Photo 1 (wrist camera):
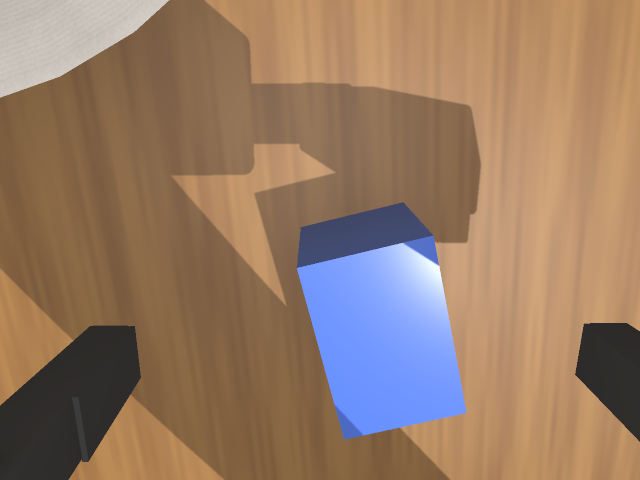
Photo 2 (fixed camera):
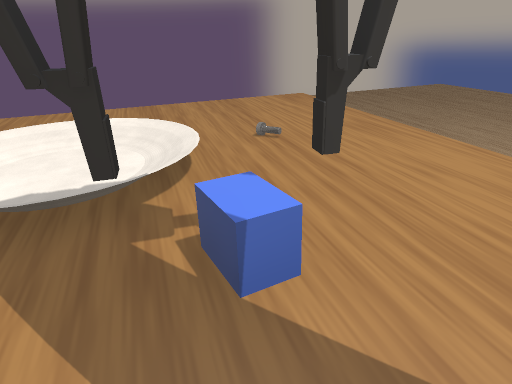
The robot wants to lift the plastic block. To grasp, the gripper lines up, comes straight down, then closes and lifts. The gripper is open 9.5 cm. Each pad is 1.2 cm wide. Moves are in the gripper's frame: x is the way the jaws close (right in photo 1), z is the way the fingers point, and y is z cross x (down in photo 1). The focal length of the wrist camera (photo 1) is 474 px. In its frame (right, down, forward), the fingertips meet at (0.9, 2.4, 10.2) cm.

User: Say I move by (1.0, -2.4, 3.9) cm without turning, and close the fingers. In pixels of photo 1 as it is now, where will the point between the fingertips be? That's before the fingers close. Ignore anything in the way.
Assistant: (384, 203)

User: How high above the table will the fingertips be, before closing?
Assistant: 1.4 cm

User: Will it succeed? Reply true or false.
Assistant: false
